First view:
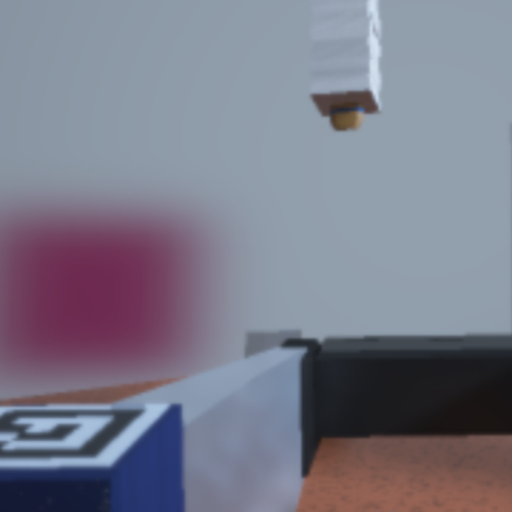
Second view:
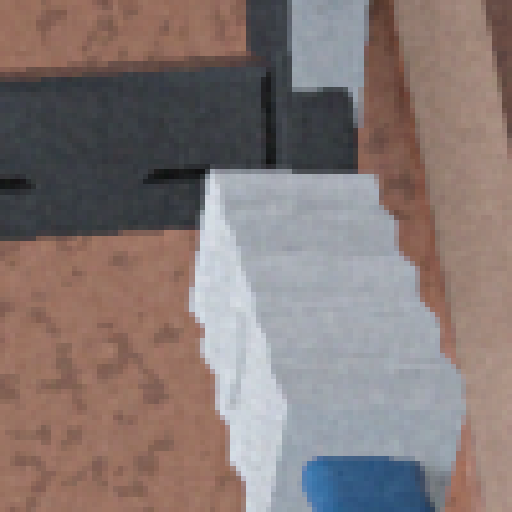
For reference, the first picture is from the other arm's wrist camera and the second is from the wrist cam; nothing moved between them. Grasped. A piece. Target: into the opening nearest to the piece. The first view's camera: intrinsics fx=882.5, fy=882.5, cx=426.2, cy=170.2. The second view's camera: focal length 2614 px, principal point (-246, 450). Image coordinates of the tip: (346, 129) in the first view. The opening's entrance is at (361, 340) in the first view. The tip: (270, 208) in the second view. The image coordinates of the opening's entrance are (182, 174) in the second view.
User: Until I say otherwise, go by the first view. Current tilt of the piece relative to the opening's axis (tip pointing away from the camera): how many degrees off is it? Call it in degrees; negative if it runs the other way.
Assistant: -21
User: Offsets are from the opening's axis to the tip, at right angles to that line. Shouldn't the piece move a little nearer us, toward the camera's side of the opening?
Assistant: No
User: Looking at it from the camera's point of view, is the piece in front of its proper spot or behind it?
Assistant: front
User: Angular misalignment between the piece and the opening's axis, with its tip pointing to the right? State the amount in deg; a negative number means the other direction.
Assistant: 0
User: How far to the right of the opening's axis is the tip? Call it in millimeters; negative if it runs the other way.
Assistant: -2.3
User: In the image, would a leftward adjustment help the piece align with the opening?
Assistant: No
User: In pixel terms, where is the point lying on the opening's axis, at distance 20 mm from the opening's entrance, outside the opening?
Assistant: (360, 239)
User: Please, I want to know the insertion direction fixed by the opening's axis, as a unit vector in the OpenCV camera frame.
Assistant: [0.01, 1.00, 0.03]
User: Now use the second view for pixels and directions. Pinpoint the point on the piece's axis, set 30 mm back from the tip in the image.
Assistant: (344, 425)
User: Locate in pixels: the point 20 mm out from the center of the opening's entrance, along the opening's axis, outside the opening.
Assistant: (207, 200)
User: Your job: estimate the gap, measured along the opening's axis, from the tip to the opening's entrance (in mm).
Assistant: 41.4 mm
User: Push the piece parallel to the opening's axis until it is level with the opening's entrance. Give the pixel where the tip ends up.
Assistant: (206, 154)
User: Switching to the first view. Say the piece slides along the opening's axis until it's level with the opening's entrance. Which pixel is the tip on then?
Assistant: (349, 343)
